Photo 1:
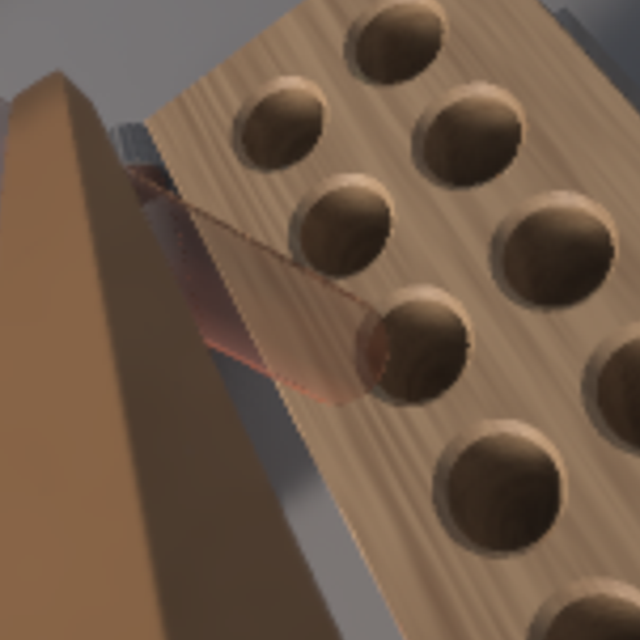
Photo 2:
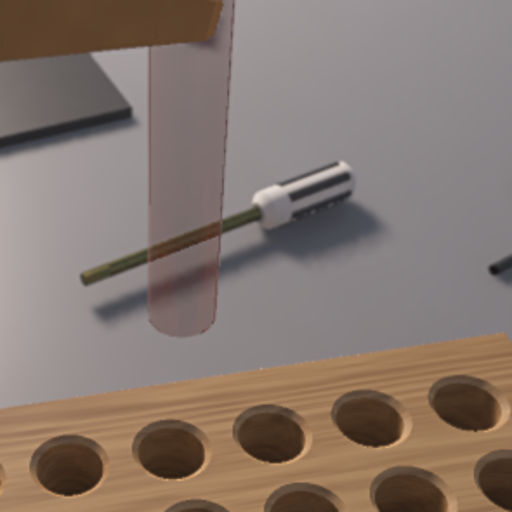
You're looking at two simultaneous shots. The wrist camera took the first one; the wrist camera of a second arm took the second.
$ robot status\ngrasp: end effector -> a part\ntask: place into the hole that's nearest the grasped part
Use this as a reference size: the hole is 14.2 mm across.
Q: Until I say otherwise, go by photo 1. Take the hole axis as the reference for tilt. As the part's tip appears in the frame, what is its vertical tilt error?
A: Tip tilted up
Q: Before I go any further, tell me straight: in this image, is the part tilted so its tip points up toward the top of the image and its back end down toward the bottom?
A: Yes
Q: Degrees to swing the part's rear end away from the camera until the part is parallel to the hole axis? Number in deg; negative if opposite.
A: -3
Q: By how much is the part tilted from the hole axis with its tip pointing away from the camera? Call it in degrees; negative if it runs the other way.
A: -3
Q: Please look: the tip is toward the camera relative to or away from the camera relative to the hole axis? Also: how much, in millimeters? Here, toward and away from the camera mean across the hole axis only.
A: Toward, 1 mm
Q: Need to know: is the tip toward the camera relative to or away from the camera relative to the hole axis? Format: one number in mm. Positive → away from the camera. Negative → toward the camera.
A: -1
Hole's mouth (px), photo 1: (498,487)
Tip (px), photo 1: (346,352)
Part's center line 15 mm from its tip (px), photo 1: (255,304)
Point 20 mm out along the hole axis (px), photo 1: (415,418)
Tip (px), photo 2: (181,320)
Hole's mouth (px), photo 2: (171,449)
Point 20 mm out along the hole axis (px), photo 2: (177,383)
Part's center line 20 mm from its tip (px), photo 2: (184,216)
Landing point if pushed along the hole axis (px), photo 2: (170,452)
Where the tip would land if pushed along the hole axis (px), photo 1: (506,486)
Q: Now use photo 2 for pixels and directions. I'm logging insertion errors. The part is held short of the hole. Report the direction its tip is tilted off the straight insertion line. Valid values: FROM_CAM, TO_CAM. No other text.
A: TO_CAM
